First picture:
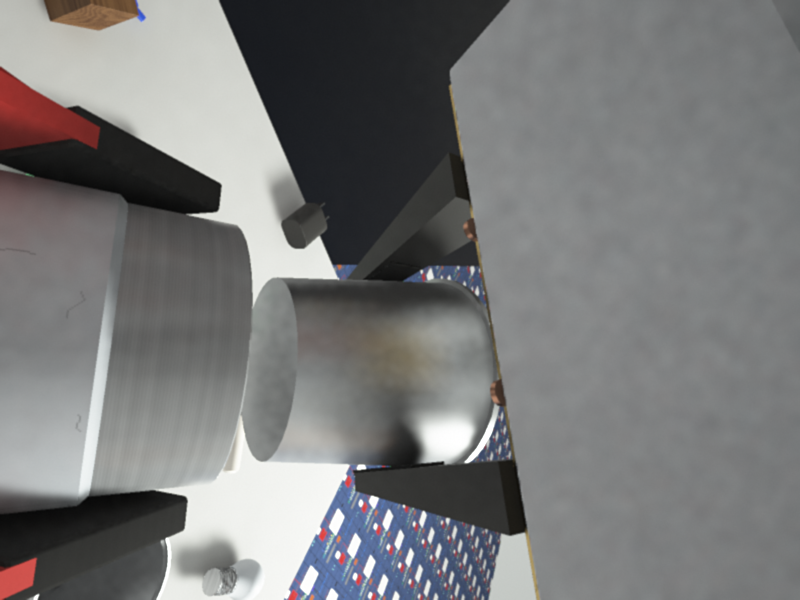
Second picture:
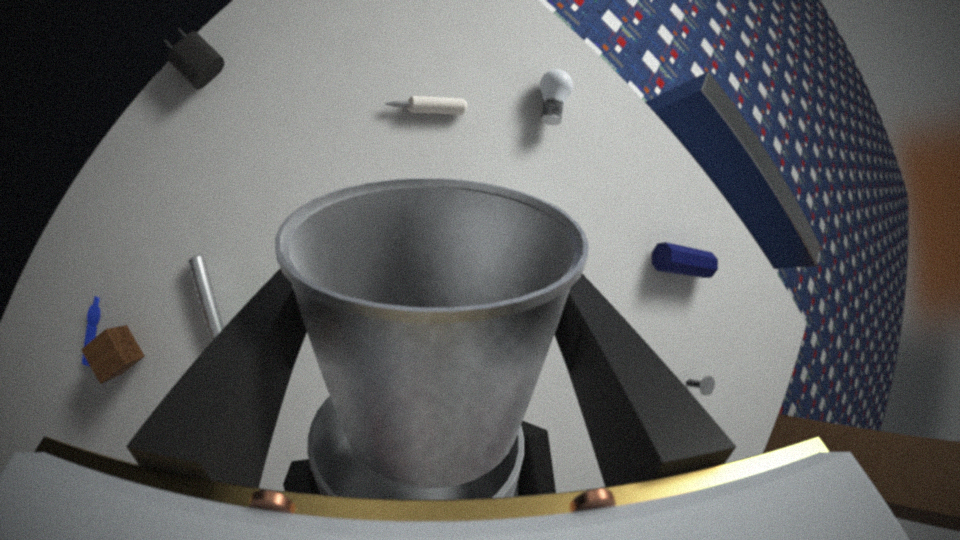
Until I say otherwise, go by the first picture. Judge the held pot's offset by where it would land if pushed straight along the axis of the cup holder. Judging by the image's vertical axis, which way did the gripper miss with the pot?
Down
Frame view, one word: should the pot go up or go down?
up
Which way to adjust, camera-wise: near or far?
Far.
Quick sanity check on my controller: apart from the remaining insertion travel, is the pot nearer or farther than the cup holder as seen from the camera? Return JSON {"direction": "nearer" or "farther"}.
{"direction": "nearer"}
